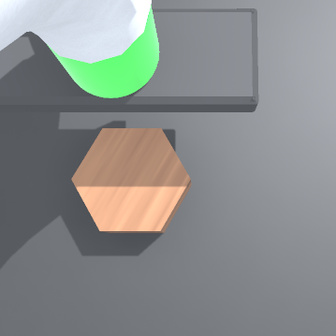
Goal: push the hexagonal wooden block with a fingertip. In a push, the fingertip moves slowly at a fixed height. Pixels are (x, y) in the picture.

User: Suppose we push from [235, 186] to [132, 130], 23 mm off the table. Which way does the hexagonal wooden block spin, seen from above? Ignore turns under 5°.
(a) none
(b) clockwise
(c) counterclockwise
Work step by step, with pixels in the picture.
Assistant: In the picture, it goes mostly left.
The center of mass is at [134, 182].
The push's line passes above the center of mass.
Pushing left, above the center of mass, turns it counterclockwise.
Answer: c
